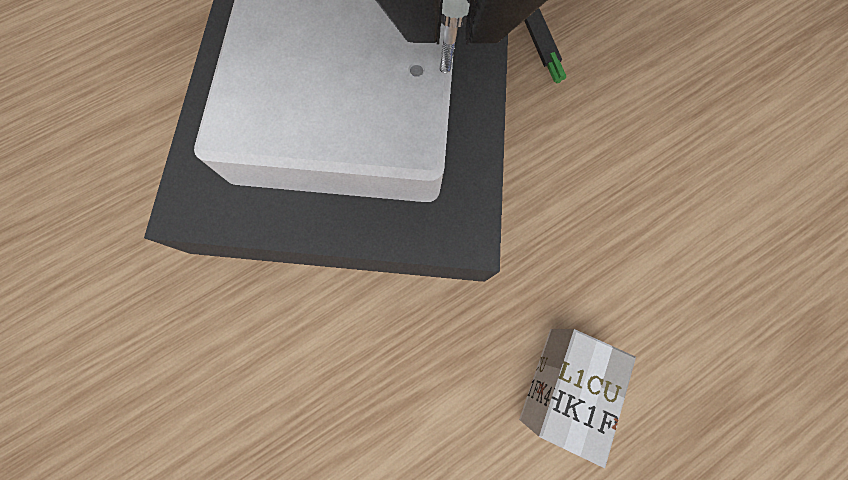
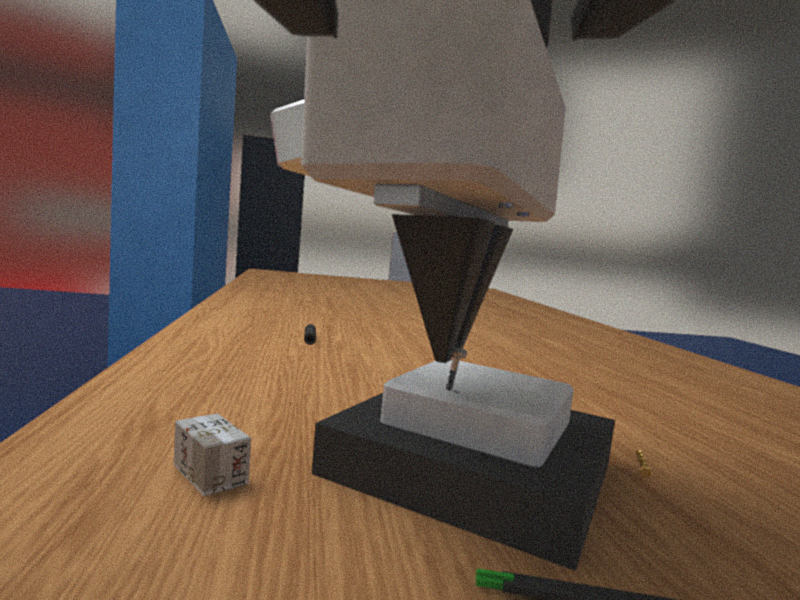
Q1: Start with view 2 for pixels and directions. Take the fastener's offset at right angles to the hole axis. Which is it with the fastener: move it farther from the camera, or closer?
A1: Move it farther from the camera, 6.6 mm.
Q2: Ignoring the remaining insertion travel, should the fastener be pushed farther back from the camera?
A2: Yes.
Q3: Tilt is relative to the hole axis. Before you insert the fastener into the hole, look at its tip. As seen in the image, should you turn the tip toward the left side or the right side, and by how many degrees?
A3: The right side, 7 degrees
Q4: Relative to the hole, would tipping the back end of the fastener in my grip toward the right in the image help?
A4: No
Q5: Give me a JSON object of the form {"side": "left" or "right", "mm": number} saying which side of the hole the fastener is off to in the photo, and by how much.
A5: {"side": "left", "mm": 3.6}
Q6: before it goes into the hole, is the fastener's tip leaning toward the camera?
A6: no
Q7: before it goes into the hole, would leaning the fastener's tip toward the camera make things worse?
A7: no
